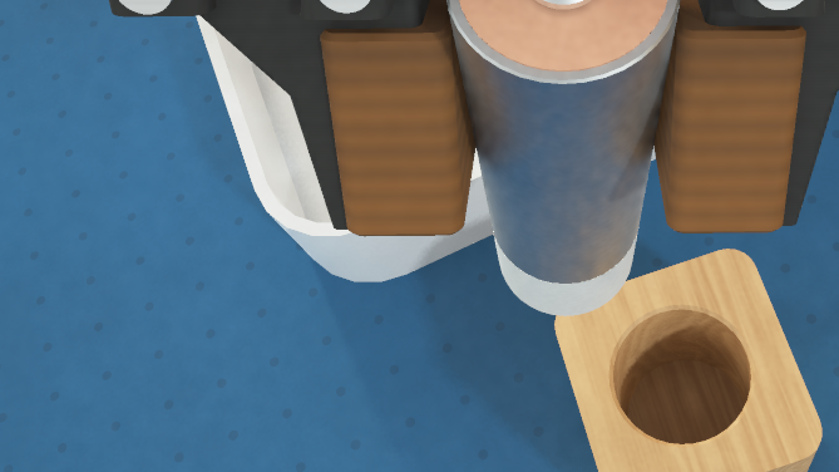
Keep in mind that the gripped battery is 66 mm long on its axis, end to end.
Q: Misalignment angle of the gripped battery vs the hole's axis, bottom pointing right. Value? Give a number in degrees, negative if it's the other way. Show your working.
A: Bottom at (565, 251)
50 mm back along its center line: (564, 71)
If it were straight, that would be at (492, 48)
The difference has a component of 64.0 px right
At about 10.96 px/mm, that's 64.0 / 10.96 = 5.8 mm
Its top leans asin(5.8 / 50) = 7° that way, so its bottom points left
Final answer: -7
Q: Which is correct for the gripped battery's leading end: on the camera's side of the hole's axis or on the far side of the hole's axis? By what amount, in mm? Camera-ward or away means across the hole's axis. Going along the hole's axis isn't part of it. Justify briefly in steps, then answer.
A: Bottom at (565, 251), hole at (681, 373)
Gap along the axis ≈ 18.8 mm
Pushed straight in, it lands at (582, 297)
Its miss has a component of 98.5 px away from the camera
Scale that way ≈ 6.44 px/mm
Offset = 98.5 / 6.44 = 15.3 mm
Final answer: Far side, 15.3 mm
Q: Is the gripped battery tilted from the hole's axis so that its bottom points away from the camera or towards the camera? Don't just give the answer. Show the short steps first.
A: If it were straight, the gripped battery would be seen about 23° from end-on
It's seen about 19° from end-on
Its top leans 23 - 19 = 4° towards the camera, so its bottom points away from the camera
Final answer: Away
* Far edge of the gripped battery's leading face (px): (551, 191)
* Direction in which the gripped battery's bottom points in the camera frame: [-0.01, 0.37, 0.93]
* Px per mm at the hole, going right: 6.9
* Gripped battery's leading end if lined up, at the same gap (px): (676, 335)
